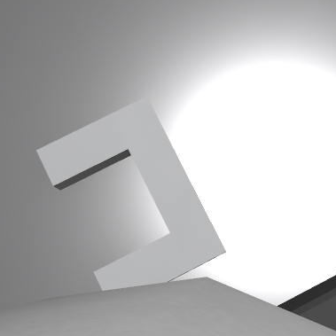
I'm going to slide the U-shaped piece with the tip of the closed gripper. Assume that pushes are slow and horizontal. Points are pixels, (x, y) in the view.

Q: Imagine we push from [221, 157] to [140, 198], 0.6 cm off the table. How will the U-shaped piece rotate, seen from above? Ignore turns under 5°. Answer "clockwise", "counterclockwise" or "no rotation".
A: no rotation

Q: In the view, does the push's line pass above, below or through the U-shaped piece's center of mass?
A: Through it

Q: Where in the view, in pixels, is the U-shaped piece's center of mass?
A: [141, 196]

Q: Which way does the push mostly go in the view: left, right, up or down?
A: left
